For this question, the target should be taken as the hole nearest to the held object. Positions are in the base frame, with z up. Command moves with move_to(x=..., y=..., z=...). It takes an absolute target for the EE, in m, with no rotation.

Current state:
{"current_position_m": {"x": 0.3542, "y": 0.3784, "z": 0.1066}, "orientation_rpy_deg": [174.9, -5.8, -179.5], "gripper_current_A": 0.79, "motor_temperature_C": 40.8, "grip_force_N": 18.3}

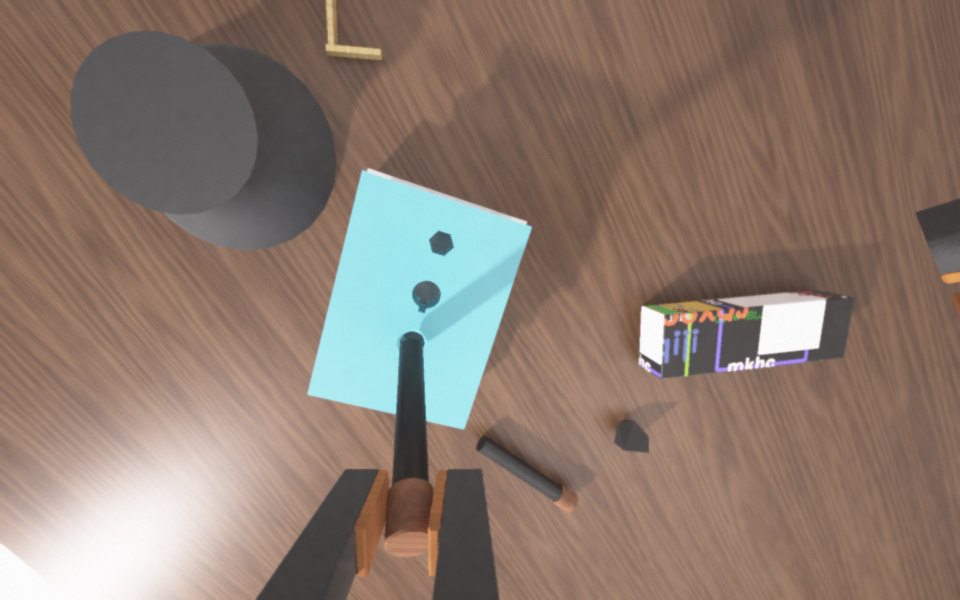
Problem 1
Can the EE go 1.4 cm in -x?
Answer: move_to(x=0.3402, y=0.3784, z=0.1066)

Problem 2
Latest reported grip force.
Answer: 18.3 N
